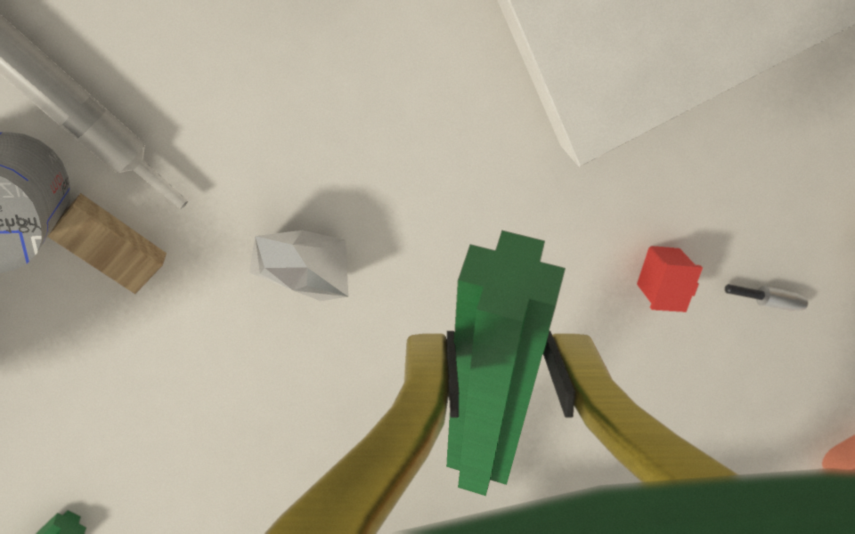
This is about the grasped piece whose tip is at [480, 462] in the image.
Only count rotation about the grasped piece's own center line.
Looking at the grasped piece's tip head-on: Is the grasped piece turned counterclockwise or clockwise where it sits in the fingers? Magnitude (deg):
17° counterclockwise
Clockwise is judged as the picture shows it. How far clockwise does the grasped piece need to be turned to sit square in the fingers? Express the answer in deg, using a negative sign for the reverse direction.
-17
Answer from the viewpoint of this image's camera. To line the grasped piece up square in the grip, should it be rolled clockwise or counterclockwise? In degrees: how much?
17° counterclockwise
